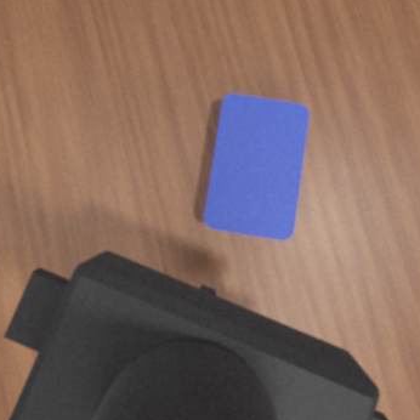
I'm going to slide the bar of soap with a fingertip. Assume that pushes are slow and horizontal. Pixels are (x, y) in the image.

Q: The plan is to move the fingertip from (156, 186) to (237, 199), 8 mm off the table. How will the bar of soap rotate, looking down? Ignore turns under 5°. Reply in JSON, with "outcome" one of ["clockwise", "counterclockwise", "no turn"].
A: {"outcome": "counterclockwise"}
